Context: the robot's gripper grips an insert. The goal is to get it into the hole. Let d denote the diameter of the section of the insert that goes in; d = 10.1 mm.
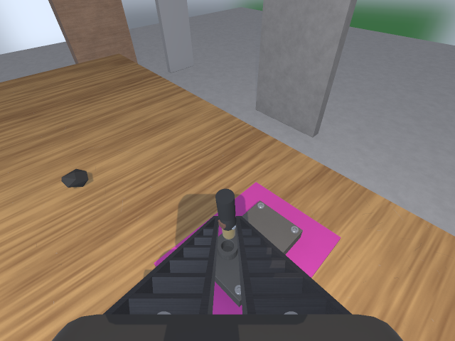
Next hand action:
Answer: Swing the insert's rear end 2 deg right and 4 deg away from the camera, pivoting on its tip. Move the insert 1 mm left and 1 mm towards the camera. Then guide it straight in.
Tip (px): (229, 233)
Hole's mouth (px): (227, 245)
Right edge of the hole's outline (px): (234, 245)
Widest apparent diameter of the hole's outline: 13 px
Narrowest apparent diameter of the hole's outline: 11 px
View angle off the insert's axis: 28 deg
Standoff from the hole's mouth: 15 mm
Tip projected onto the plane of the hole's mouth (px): (229, 243)
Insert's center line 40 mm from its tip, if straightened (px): (228, 201)
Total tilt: 5 deg
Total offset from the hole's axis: 2 mm
